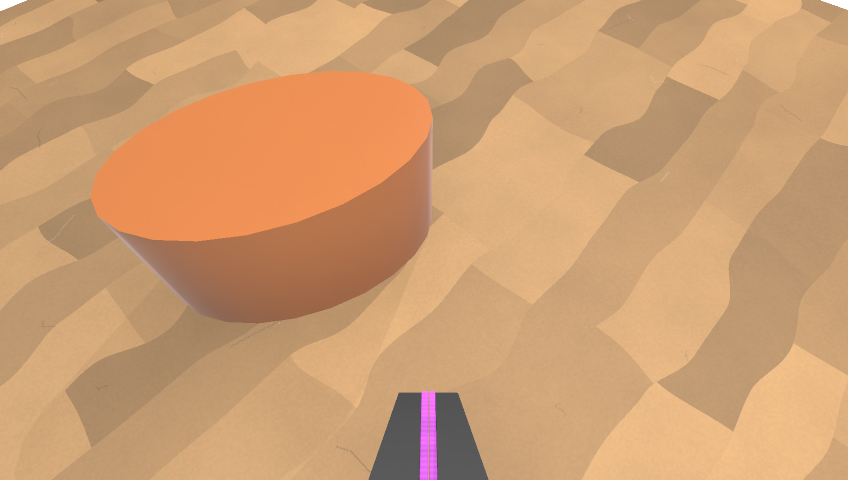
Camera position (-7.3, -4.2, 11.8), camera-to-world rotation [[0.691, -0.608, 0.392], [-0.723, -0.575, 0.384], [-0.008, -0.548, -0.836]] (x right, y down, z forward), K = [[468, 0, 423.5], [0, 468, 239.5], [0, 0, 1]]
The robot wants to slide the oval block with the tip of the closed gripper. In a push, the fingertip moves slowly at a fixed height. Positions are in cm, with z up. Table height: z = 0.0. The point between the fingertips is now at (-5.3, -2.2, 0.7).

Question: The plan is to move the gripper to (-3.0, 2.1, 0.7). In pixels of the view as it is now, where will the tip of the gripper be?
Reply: (372, 235)

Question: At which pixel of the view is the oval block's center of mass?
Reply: (293, 199)

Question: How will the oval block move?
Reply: It slides, and turns counterclockwise by about 15° (seen from above).

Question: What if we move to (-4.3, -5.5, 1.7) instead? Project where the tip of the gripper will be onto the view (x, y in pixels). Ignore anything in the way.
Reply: (581, 467)

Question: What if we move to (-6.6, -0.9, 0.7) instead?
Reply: (345, 402)
